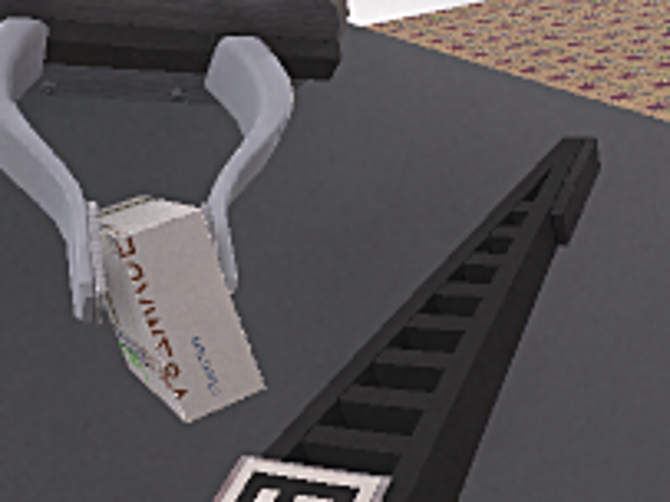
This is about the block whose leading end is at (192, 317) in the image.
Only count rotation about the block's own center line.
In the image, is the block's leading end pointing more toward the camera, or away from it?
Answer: Toward

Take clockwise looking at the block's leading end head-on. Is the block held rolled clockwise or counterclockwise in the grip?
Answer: Counterclockwise
